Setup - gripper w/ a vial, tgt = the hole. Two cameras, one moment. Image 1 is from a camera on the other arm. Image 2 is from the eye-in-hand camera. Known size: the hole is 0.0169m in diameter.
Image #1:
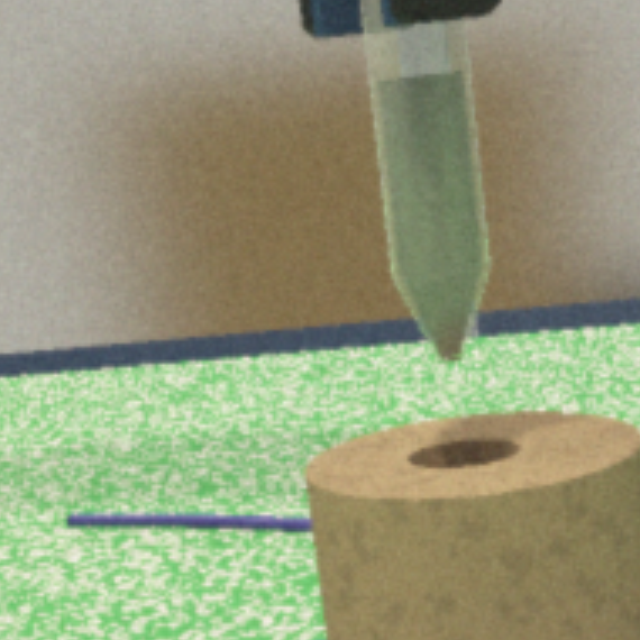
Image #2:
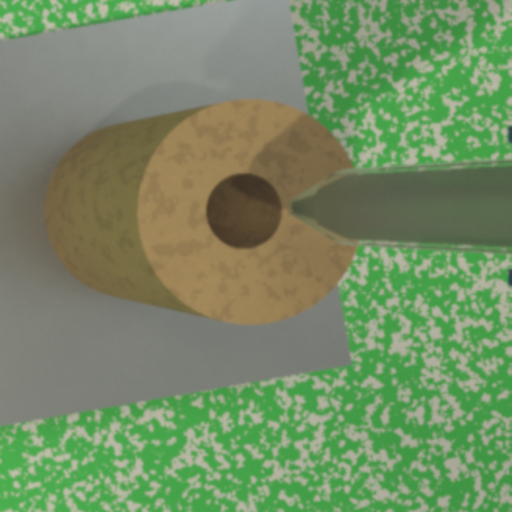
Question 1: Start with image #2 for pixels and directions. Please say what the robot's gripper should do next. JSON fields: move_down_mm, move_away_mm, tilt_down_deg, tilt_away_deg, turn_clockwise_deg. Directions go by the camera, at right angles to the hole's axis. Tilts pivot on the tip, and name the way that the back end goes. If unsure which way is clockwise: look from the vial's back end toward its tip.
{"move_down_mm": 0.9, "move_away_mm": 0.0, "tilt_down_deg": 0, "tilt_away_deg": 0, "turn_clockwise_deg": 0}
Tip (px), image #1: [450, 359]
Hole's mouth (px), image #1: [463, 453]
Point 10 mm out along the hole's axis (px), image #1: [456, 387]
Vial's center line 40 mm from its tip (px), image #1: [420, 79]
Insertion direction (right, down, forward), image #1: [0.12, 0.96, 0.24]
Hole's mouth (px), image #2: [244, 211]
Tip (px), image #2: [295, 207]
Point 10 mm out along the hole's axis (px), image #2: [279, 211]
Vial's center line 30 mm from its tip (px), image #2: [447, 206]
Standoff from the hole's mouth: 14.0 mm
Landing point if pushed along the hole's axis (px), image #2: [244, 207]
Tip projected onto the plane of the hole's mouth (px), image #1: [460, 452]
